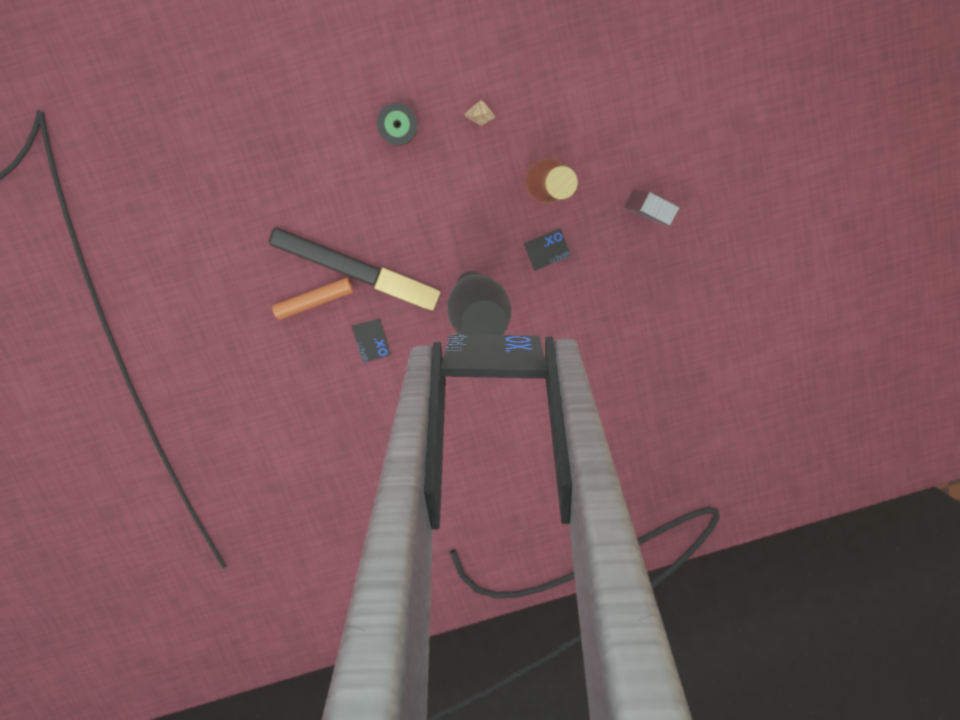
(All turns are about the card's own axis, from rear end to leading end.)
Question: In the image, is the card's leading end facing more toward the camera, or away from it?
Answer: Away

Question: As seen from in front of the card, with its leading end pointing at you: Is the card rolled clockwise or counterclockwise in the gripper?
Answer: Counterclockwise

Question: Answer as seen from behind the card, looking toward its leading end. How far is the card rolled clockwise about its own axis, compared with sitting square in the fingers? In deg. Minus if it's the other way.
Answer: 4

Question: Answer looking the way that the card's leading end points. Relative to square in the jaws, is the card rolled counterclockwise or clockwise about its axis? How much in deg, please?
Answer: 4° clockwise

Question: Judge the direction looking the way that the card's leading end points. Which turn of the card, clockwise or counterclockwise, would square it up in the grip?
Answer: Counterclockwise
